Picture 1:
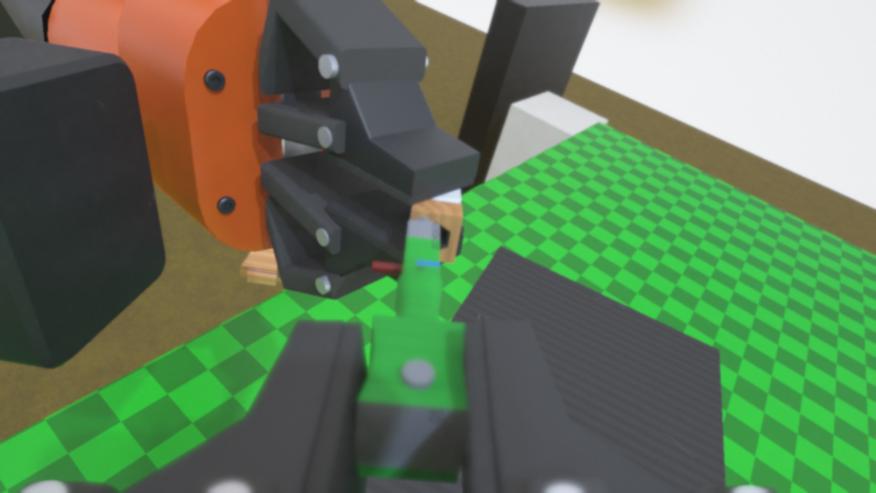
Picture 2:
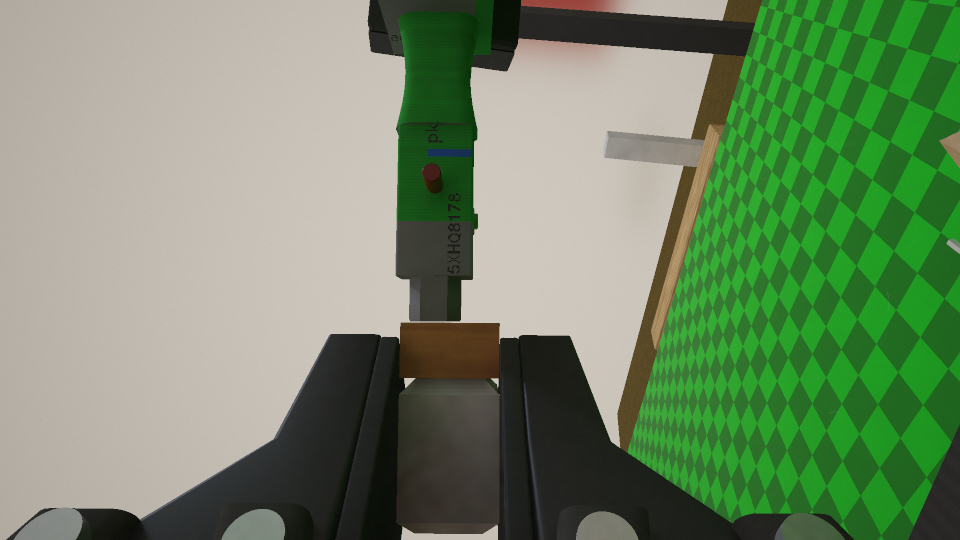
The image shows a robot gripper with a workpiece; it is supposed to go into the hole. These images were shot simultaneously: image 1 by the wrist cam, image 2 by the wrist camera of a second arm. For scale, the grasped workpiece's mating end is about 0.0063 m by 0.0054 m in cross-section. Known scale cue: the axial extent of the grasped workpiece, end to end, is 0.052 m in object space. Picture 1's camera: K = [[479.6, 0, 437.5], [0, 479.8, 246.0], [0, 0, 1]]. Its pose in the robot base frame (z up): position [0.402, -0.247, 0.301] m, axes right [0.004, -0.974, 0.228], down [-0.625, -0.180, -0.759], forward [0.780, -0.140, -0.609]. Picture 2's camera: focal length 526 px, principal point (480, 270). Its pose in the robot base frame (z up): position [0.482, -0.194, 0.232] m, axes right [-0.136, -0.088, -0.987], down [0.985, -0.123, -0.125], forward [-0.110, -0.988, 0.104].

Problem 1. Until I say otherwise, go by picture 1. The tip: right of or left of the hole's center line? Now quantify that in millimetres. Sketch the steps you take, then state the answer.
Tip at (422, 228), hole at (433, 237)
Gap along the axis ≈ 0.2 mm
Pushed straight in, it lands at (422, 228)
Its miss has a component of 11.7 px left
Scale that way ≈ 4.79 px/mm
Offset = 11.7 / 4.79 = 2.4 mm
Answer: left, 2.4 mm
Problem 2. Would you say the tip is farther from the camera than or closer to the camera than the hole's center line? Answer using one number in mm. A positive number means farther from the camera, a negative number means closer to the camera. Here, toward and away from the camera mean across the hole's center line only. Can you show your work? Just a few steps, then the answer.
Picture 1: tip at (422, 228), hole at (433, 237)
Picture 2: tip at (435, 321), hole at (452, 322)
Let g be the gap along the axis, d the offset away from picture 1's camera, and s the offset to the right in picture 1
s ≈ -2.5 mm
In picture 1 it looks -1.9 mm out along the axis: 0.5 g + 0.86 d + 0.02 s = -1.9
In picture 2 it looks 0.1 mm out along the axis: 1.0 g = 0.1
Solving: g = 0.1 mm, d = -2.2 mm
Answer: -2.2
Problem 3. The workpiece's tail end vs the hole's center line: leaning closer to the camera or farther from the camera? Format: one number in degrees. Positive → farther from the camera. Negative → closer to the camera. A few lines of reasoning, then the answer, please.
Tip at (422, 228)
50 mm back along its center line: (411, 433)
If it were straight, that would be at (411, 433)
The difference has a component of 0.0 px closer to the camera
At about 5.52 px/mm, that's 0.0 / 5.52 = 0.0 mm
Its tail end leans asin(0.0 / 50) = 0° that way
Answer: 0
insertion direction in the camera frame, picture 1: [0.00, -0.52, 0.86]
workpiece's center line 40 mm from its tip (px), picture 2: (439, 6)
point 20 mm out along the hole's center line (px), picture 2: (454, 166)
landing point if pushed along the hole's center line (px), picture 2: (435, 322)
